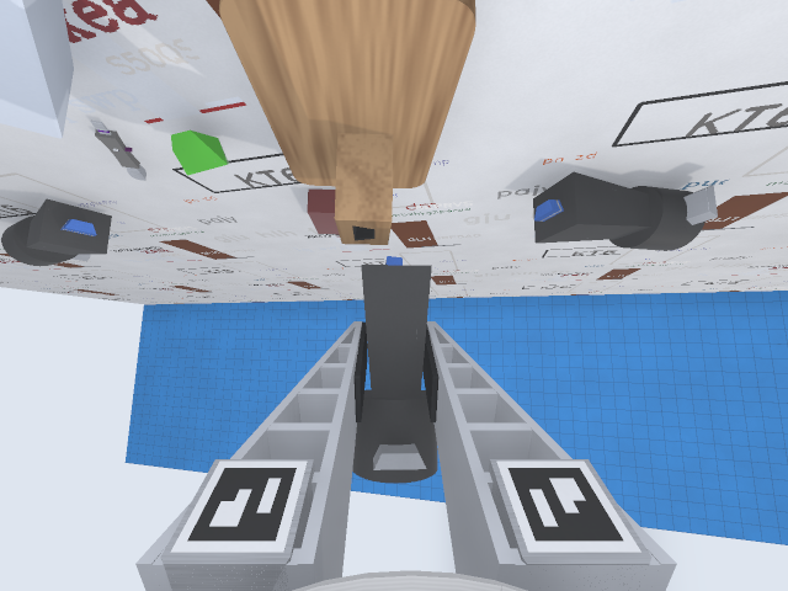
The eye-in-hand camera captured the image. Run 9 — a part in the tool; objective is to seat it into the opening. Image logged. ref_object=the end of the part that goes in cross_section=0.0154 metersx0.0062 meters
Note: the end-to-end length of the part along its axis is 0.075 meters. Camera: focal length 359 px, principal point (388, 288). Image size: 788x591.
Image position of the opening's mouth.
(364, 233)
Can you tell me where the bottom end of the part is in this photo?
(393, 260)
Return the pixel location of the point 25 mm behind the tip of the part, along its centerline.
(393, 324)
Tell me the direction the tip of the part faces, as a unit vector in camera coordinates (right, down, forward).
[0.00, -0.99, 0.17]
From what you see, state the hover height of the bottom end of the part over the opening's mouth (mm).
6.7
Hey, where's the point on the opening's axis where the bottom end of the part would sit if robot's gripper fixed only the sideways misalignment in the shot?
(363, 251)
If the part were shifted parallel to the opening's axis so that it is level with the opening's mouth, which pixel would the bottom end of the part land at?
(393, 244)
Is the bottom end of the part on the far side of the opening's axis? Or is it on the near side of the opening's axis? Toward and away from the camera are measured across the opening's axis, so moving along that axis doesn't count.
Far side
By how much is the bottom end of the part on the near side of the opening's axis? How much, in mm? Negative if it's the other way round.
-12.7
